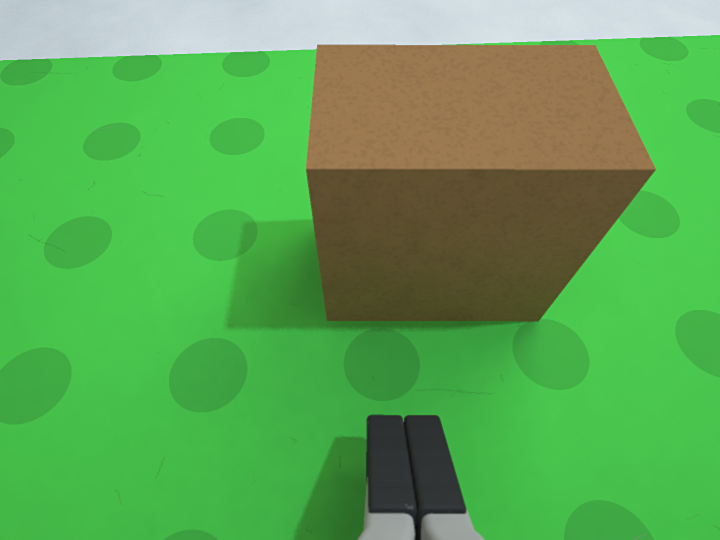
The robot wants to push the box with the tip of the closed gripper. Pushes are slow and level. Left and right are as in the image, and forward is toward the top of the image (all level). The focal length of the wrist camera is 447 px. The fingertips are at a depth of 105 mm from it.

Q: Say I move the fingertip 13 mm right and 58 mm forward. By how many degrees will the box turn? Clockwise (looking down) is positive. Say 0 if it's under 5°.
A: 0

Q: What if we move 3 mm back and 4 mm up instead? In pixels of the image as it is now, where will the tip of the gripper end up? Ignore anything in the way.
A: (404, 452)
